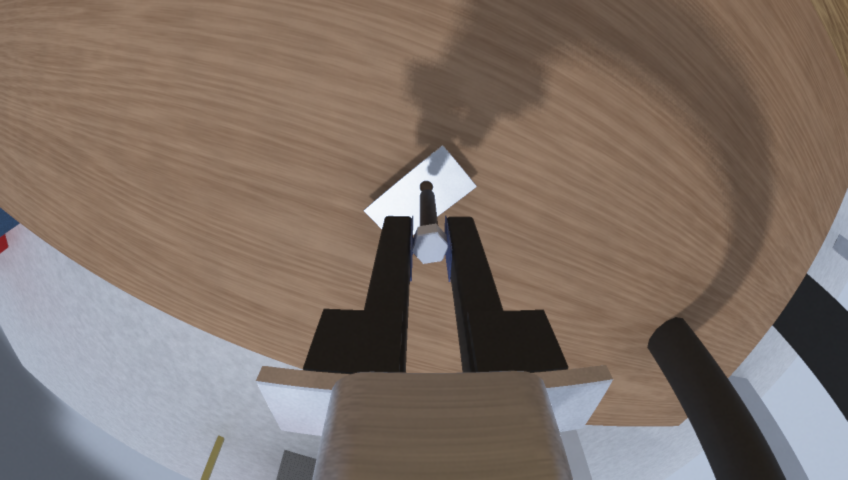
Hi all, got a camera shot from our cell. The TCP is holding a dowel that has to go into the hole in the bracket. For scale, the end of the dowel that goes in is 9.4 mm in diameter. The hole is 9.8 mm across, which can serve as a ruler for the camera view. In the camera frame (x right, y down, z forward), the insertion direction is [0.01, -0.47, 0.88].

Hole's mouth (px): [426, 187]
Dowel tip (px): [427, 196]
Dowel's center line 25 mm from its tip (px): [428, 212]
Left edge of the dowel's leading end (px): [419, 196]
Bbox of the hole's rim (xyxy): [419, 180, 433, 193]
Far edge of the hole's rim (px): [426, 193]
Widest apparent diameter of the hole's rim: 14 px
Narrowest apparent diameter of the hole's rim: 13 px
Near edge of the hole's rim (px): [425, 180]
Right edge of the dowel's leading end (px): [434, 196]
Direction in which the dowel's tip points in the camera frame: [0.01, -0.47, 0.88]
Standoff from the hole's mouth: 29 mm
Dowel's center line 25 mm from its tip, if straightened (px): [428, 212]
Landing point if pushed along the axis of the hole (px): [426, 182]
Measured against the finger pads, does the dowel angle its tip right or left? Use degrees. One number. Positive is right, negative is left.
0
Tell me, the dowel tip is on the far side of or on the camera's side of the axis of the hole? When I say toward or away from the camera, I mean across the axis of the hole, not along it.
Camera's side
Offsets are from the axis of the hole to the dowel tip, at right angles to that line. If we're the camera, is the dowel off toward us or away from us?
toward us
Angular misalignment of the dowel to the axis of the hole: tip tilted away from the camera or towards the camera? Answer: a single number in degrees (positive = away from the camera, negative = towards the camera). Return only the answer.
0
